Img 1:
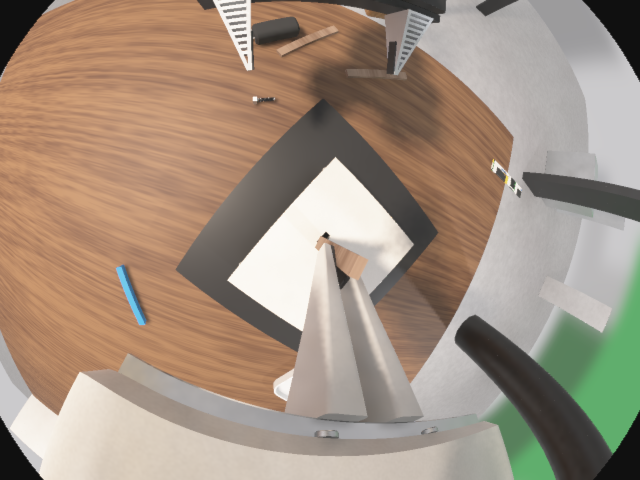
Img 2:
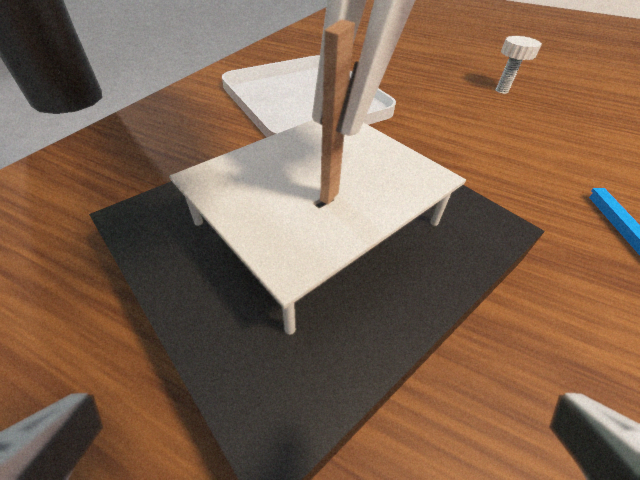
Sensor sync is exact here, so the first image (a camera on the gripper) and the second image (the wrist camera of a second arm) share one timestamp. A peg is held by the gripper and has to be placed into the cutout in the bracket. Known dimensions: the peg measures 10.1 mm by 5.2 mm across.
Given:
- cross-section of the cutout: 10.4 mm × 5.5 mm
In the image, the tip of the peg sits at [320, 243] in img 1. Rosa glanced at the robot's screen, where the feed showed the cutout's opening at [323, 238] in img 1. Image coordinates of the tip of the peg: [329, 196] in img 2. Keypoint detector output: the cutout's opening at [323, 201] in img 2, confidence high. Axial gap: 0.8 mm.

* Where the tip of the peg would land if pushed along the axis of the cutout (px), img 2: [329, 197]
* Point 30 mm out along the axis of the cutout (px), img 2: [325, 149]

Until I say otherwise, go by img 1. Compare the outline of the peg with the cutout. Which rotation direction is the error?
Counterclockwise
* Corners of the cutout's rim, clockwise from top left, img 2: [311, 202], [327, 194], [334, 199], [318, 208]

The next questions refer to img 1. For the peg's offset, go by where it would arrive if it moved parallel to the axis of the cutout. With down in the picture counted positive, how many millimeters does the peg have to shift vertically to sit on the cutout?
-3.2 mm

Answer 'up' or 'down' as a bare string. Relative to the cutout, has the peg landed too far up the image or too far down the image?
down
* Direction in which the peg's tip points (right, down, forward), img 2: [-0.02, 0.58, 0.81]
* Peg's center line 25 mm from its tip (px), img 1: [328, 248]
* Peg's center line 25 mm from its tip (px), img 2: [331, 158]

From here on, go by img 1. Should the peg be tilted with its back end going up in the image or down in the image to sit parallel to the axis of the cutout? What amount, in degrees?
6.8° down

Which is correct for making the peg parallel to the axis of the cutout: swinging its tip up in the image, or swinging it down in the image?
Up
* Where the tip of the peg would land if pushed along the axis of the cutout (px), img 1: [320, 242]
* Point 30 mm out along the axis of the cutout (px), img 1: [334, 249]

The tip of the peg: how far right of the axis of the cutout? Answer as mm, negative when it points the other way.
-2.9

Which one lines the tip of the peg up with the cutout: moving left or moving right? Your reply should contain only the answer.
Right

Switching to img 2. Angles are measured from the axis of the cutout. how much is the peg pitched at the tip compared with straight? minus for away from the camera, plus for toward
-6.8°

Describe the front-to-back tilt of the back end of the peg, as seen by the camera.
Leaning toward the camera
